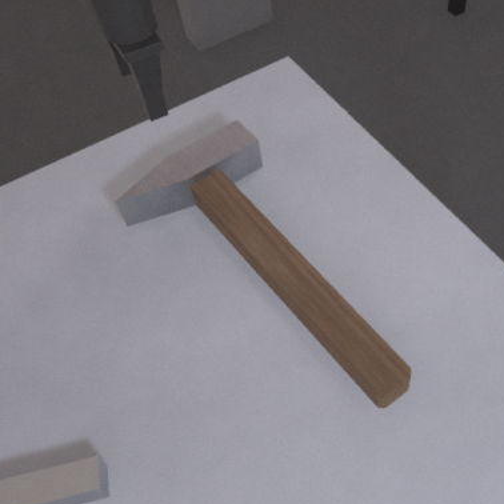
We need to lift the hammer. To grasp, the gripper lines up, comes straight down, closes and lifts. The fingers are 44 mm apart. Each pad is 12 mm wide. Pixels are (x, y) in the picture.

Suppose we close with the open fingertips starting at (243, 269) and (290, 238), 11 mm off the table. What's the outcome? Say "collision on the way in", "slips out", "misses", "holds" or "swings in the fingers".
swings in the fingers
